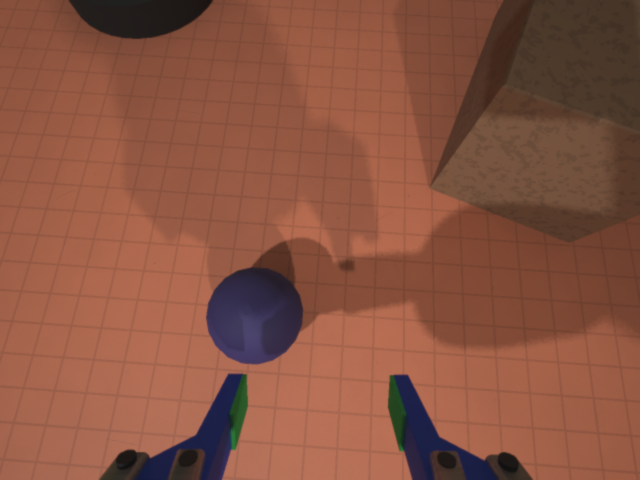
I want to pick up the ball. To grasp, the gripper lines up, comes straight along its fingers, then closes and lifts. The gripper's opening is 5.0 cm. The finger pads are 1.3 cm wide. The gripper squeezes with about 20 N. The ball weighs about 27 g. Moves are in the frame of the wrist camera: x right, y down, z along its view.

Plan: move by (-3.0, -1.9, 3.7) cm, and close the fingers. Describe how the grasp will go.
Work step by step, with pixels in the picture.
Open fingertips: (197, 315) and (306, 316)
Their height above the table: 2.6 cm
Way in: clear.
The fingers overlap it by 1.8 cm from their tips.
Width at the pads: 4.2 cm
Once gripped, the pads press on it about 15° from head-on.
Weight: about 27 g
Center of mass: (255, 314)
The pads can hold that.
Answer: It's held firmly, and lifts cleanly.
